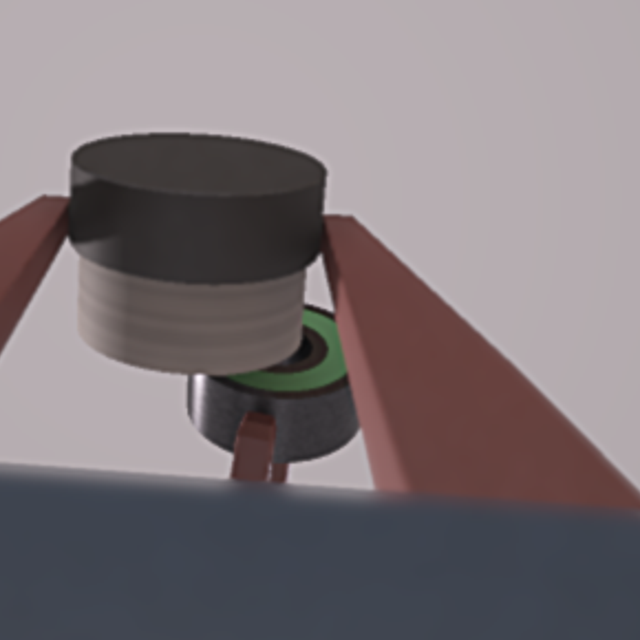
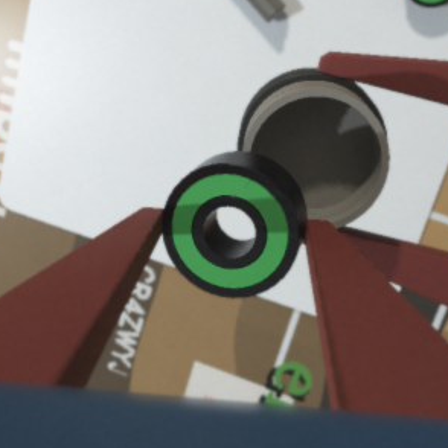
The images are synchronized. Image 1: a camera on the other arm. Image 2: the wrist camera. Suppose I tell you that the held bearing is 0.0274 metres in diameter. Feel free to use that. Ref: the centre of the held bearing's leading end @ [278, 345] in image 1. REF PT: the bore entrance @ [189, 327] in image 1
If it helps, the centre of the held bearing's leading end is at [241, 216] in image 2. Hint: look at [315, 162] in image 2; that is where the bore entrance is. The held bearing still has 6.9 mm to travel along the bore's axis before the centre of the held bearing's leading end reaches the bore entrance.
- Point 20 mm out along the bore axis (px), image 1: [181, 457]
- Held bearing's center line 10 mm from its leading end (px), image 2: [230, 230]
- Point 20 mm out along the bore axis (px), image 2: [321, 188]
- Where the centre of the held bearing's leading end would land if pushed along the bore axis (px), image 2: [242, 206]
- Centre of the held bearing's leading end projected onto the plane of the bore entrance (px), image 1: [282, 302]
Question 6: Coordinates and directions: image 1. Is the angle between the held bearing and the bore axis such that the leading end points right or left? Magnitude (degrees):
1.2° left
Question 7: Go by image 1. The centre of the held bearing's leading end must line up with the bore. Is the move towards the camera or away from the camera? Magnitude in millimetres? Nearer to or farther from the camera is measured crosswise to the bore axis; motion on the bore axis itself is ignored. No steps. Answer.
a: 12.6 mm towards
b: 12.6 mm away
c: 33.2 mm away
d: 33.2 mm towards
a
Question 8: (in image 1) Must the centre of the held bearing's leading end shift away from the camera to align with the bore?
No
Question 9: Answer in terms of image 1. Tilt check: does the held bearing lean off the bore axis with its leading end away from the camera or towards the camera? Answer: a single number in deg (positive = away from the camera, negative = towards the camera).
-10.0
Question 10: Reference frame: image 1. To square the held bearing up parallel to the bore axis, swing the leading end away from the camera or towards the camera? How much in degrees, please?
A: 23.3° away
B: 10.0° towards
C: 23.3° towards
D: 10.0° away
D
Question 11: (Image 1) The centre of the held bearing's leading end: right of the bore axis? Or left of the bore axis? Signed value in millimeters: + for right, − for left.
13.1
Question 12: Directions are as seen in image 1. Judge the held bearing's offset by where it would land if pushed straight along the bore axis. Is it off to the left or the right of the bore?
right
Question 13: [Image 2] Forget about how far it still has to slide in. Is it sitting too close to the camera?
No
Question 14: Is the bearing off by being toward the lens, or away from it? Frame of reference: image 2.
Away from the lens, 9.0 mm.
